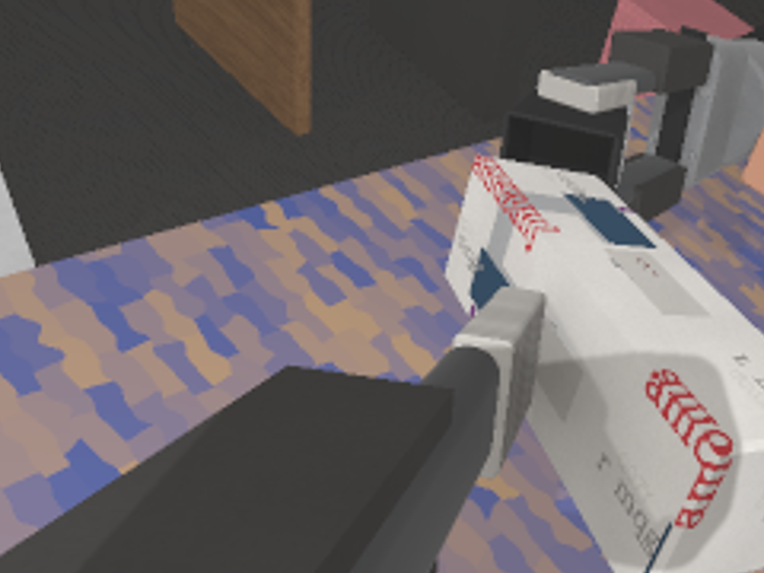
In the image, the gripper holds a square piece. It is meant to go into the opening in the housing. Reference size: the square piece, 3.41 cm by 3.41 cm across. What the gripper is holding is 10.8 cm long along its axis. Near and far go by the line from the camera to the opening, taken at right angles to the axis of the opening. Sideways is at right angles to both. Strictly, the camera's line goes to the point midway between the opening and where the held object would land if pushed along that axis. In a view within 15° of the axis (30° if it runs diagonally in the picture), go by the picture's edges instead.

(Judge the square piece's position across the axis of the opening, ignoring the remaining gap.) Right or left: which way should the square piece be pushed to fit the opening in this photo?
It should be pushed to the right.
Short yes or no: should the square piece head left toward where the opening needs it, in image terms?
No
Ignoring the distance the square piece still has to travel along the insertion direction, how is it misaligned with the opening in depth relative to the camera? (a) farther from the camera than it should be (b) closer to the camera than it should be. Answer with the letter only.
b
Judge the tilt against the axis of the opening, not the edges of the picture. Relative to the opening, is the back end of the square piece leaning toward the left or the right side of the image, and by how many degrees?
Toward the right side, 32 degrees
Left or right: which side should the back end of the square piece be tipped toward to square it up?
Left
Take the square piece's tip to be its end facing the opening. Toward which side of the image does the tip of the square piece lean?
Left
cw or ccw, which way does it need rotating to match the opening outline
ccw
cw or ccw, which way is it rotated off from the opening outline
cw
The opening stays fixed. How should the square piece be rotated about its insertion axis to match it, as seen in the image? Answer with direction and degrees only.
counterclockwise 10 degrees
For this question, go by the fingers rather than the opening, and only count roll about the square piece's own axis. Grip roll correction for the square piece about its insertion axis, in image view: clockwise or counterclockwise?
counterclockwise
